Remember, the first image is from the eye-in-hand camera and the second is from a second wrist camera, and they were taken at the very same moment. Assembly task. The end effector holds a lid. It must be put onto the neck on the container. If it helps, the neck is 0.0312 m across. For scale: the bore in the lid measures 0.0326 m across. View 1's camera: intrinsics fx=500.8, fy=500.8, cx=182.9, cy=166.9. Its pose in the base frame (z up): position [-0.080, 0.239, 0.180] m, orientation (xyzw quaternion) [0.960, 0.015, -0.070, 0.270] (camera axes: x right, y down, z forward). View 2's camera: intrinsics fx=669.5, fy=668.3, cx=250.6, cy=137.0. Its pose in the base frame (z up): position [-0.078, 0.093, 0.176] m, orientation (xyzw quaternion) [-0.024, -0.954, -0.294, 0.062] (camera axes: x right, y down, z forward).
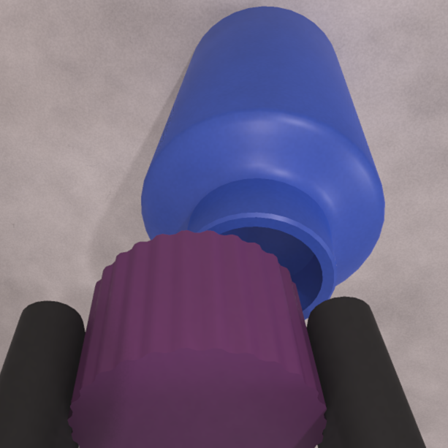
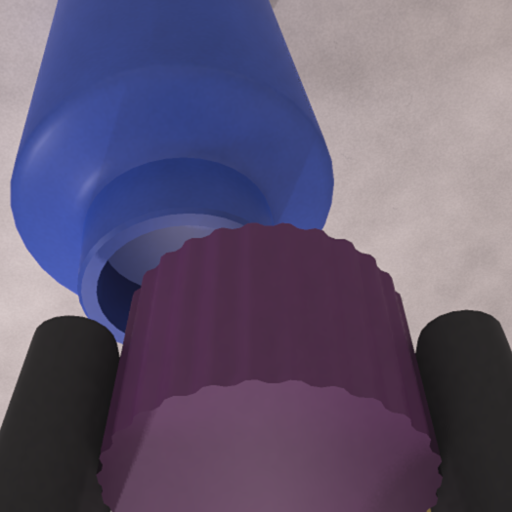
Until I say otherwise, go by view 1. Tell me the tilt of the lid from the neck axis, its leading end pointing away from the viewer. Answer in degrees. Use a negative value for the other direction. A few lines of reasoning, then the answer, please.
If it were straight, the lid would be seen about 48° from end-on
It's seen about 49° from end-on
Its back end leans 49 - 48 = 1° away from the viewer, so its leading end points toward the viewer
=> -1

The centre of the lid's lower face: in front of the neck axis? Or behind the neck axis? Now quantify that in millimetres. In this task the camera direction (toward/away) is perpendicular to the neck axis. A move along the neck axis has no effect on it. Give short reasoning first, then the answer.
View 1: leading end at [195, 308], neck at [256, 277]
View 2: leading end at [266, 327], neck at [183, 289]
Let g be the gap along the axis, d the offset away from view 1's camera, and s the offset to the right in view 1
s ≈ -11.2 mm
In view 1 it looks 6.4 mm out along the axis: 0.69 g + 0.72 d + 0.06 s = 6.4
In view 2 it looks 6.2 mm out along the axis: 0.73 g - 0.69 d - 0.01 s = 6.2
Solving: g = 9.2 mm, d = 1.0 mm
=> Behind, 1.0 mm

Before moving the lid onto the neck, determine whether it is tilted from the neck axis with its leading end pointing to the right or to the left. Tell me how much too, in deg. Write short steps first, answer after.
Leading end at [195, 308]
20 mm back along its center line: [197, 410]
If it were straight, that would be at [179, 407]
The difference has a component of 18.0 px to the right
At about 6.5 px/mm, that's 18.0 / 6.5 = 2.8 mm
Its back end leans asin(2.8 / 20) = 8° that way, so its leading end points to the left
=> Left, 8°

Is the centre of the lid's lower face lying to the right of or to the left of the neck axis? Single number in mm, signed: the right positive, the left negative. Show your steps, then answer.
Leading end at [195, 308], neck at [256, 277]
Gap along the axis ≈ 9.3 mm
Pushed straight on, it lands at [200, 274]
Its miss has a component of 55.8 px to the left
Scale that way ≈ 4.99 px/mm
Offset = 55.8 / 4.99 = 11.2 mm
=> -11.2
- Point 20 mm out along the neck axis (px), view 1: [254, 362]
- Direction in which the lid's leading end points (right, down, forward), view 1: [0.01, -0.54, 0.84]
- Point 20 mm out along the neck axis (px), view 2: [191, 407]
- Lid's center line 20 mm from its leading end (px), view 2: [268, 462]
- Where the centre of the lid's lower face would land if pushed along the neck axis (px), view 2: [257, 279]

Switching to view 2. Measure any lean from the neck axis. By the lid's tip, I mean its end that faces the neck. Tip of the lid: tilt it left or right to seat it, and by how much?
Left by 8°

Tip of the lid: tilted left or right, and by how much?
Right by 8°

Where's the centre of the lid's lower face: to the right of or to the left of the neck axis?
Right
